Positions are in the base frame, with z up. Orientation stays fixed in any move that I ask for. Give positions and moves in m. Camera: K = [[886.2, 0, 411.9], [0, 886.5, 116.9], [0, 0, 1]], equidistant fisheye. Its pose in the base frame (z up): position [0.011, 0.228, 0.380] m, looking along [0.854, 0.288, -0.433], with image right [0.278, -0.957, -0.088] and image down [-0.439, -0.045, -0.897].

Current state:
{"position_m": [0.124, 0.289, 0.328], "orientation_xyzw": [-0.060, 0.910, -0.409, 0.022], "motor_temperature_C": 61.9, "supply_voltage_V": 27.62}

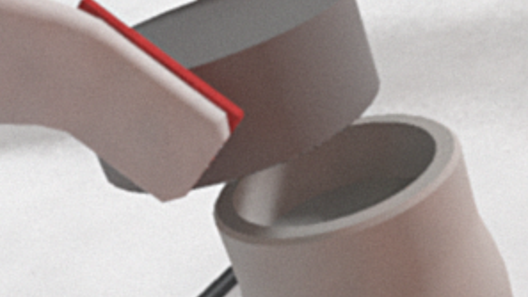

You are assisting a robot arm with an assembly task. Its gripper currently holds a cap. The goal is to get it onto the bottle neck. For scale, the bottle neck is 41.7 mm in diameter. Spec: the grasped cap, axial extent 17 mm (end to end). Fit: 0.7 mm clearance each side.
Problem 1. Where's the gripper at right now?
[0.124, 0.289, 0.328]

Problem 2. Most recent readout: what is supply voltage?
27.62 V

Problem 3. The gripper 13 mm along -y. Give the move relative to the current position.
[0.000, -0.013, 0.000]
